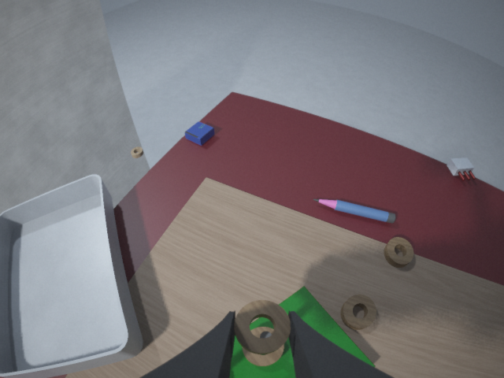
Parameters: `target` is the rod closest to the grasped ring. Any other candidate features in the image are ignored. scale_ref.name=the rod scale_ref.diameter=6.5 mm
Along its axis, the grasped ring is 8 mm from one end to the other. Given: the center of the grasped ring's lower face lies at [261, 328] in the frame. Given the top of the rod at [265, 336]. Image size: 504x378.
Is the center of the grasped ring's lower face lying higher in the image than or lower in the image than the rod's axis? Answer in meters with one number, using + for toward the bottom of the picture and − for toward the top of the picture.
-0.0039
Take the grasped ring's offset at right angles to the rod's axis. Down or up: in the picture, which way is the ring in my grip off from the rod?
up
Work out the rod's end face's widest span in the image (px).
12 px
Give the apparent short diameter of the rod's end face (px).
11 px
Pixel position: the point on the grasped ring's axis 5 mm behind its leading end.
[262, 327]
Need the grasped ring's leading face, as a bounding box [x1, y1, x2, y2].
[234, 304, 288, 354]
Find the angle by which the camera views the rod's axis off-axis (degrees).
9°
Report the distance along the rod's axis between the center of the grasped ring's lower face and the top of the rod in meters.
Unclear when looking along the axis: roughly 0.0000 to 0.0060 m. A side view would help.
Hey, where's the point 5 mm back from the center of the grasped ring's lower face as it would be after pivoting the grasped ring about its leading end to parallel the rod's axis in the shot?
[261, 327]
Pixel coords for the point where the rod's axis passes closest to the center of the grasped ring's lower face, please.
[266, 335]
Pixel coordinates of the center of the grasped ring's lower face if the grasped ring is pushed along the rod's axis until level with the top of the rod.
[261, 330]
